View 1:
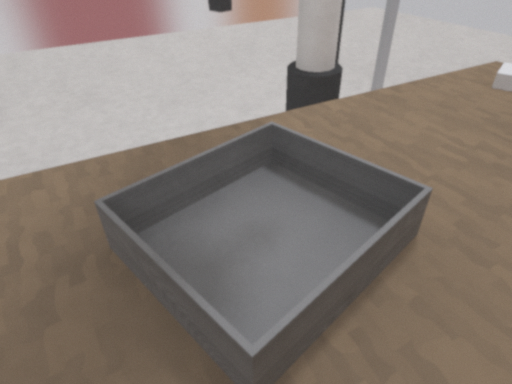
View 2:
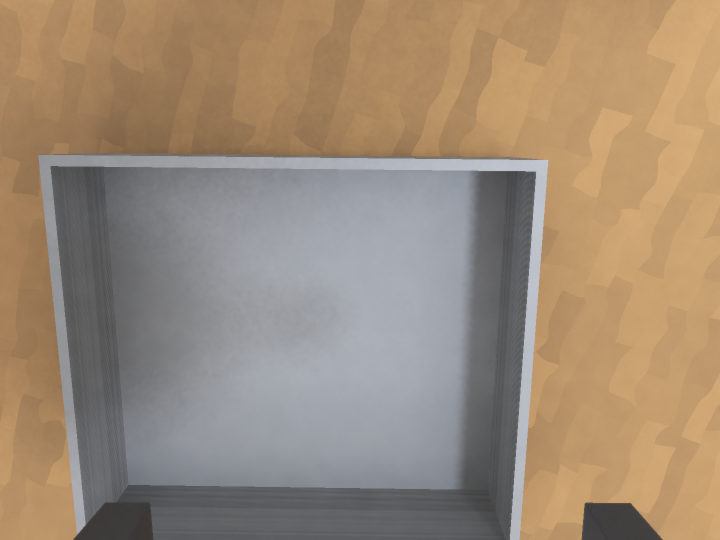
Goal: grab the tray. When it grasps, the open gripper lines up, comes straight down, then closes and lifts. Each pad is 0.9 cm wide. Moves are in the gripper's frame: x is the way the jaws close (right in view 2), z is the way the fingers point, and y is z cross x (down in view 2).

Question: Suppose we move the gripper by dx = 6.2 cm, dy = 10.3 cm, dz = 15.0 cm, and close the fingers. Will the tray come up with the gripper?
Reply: No

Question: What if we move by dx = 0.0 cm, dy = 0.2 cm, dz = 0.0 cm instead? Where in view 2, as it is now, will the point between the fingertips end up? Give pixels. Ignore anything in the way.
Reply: (366, 537)

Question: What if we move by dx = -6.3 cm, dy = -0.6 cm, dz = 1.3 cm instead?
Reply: (54, 456)
